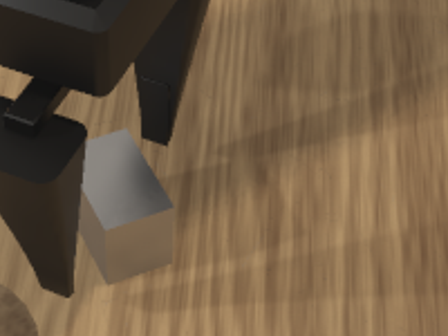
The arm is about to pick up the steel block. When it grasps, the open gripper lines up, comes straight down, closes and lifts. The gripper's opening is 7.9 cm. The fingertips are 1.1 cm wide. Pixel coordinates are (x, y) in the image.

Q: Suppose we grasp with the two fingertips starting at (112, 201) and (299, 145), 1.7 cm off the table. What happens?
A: A finger hits the steel block on the way in.
